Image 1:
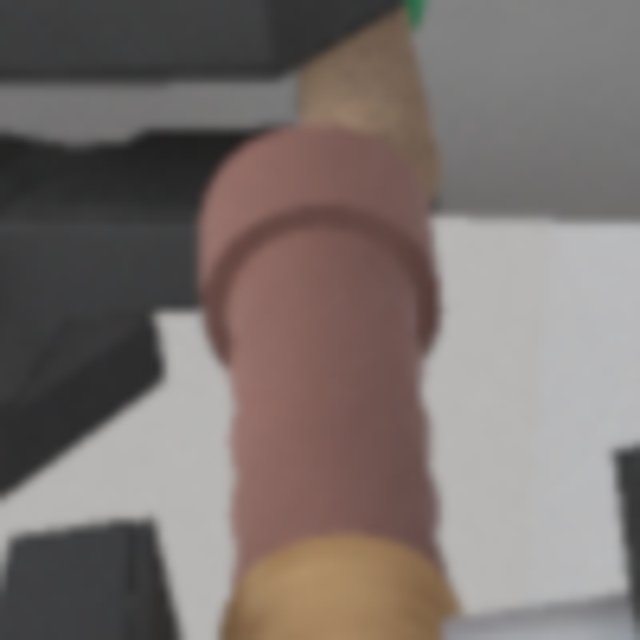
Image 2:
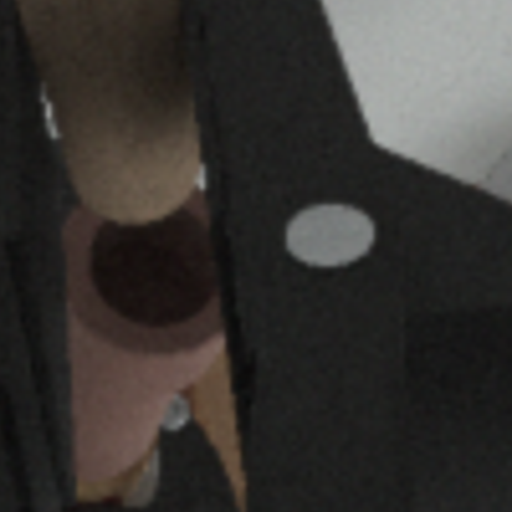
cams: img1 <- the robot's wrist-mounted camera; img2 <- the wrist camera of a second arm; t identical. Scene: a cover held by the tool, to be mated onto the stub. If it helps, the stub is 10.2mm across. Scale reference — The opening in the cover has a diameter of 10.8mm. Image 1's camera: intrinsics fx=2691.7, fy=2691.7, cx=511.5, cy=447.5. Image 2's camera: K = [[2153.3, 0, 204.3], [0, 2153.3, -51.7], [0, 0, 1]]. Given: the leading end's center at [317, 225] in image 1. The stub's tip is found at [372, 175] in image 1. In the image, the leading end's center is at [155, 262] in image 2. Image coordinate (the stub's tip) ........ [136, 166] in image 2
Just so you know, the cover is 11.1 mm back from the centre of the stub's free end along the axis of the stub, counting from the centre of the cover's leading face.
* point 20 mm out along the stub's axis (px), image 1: [384, 258]
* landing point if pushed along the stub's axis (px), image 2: [145, 218]
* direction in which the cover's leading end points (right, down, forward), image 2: [0.16, -0.47, -0.87]
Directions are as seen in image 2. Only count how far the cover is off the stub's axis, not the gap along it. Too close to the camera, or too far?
Too close.
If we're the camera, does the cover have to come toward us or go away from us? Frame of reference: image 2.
away from us
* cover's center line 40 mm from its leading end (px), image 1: [338, 567]
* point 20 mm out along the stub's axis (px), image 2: [154, 247]
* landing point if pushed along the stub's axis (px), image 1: [314, 181]
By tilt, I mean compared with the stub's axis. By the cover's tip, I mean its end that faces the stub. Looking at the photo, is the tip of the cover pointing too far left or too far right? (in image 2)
It's pointing too far right.
